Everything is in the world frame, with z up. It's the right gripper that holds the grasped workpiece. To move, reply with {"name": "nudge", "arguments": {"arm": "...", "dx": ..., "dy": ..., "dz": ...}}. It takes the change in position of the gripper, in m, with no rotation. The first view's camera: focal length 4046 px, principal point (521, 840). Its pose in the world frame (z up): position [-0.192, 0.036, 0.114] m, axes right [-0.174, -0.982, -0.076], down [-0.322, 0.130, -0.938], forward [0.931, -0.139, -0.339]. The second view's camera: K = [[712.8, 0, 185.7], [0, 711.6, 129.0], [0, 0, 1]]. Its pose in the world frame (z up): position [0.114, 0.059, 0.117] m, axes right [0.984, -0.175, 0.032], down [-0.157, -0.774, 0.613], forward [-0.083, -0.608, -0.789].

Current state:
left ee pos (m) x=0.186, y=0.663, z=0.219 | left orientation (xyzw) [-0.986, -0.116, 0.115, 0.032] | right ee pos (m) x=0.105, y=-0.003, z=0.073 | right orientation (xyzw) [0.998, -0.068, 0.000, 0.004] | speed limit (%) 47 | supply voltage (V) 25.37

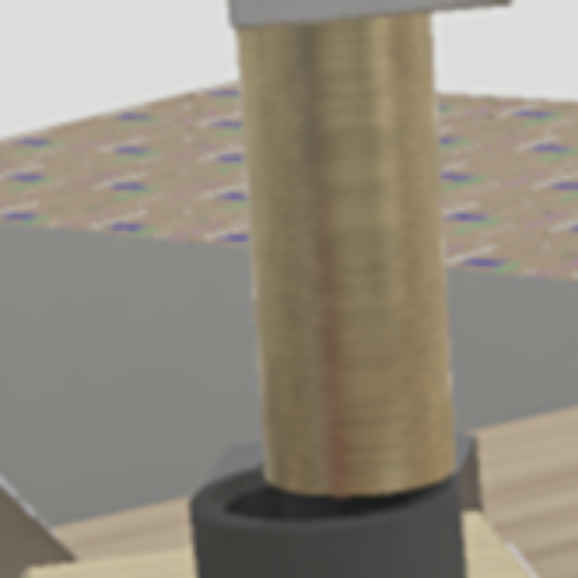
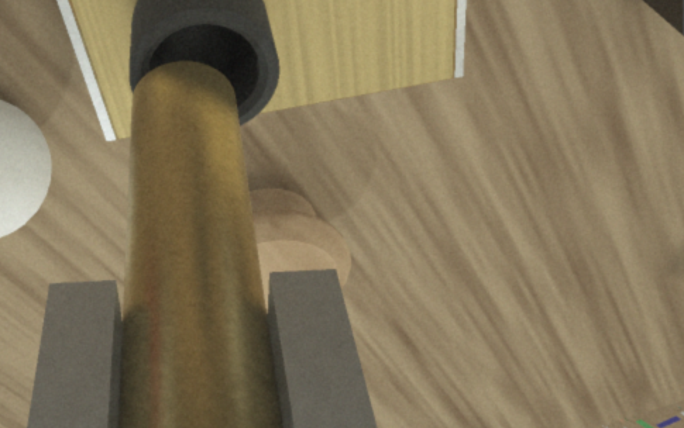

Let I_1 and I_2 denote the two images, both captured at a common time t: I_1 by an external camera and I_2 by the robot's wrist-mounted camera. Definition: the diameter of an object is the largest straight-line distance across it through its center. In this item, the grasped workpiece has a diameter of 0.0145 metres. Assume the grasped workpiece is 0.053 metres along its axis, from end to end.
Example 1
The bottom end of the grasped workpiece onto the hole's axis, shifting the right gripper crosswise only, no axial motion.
{"name": "nudge", "arguments": {"arm": "right", "dx": 0.003, "dy": 0.003, "dz": 0.000}}
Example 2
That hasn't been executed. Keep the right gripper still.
{"name": "nudge", "arguments": {"arm": "right", "dx": 0.000, "dy": 0.000, "dz": 0.000}}
